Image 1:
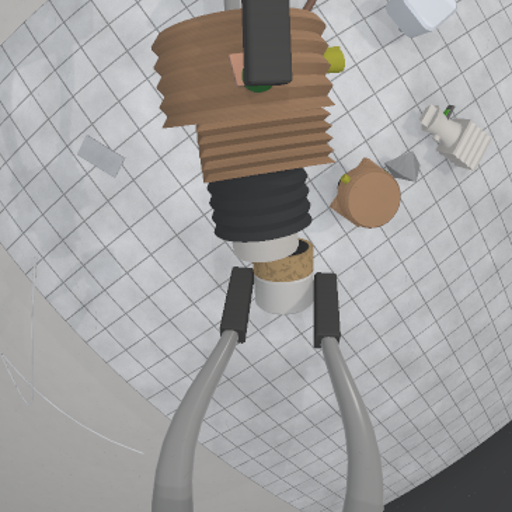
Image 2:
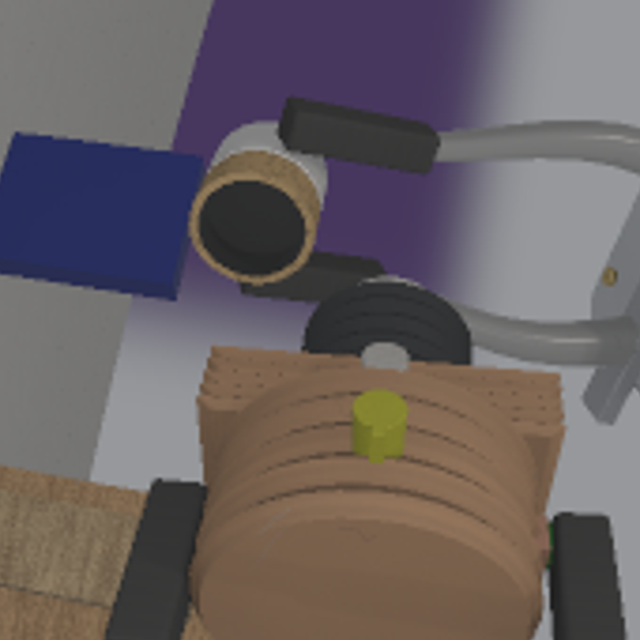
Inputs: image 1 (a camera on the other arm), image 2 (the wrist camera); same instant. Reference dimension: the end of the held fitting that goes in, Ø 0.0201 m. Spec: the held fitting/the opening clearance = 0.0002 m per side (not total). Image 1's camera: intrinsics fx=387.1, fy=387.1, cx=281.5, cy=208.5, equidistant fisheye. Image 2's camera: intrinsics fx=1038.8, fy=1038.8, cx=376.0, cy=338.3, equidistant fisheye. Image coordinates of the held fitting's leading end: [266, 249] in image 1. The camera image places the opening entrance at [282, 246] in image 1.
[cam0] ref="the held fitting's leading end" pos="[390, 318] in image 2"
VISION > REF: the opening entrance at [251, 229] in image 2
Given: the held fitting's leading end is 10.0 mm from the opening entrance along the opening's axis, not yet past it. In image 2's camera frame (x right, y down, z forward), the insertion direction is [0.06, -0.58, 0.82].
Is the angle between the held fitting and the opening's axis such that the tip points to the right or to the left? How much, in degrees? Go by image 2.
Left, 1 deg

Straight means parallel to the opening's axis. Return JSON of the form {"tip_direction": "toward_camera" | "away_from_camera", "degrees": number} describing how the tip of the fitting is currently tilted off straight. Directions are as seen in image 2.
{"tip_direction": "toward_camera", "degrees": 5}

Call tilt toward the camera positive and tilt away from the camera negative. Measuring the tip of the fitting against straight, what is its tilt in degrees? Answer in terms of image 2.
+5°

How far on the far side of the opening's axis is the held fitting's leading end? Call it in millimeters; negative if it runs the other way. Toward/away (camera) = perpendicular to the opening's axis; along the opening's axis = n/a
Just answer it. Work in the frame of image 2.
+7

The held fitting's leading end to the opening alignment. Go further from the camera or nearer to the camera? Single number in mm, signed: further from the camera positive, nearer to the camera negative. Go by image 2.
-7
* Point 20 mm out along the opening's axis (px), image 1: [280, 196]
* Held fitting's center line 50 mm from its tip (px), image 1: [244, 83]
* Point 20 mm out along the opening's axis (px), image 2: [232, 287]
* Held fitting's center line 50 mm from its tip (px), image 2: [371, 533]
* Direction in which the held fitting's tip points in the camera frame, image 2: [0.06, -0.64, 0.76]
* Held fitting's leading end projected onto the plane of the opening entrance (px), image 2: [392, 289]
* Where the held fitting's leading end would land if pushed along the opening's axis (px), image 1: [268, 279]

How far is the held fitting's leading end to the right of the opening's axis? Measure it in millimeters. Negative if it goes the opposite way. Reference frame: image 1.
-6

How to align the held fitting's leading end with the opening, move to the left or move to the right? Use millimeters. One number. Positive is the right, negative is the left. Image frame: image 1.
+6
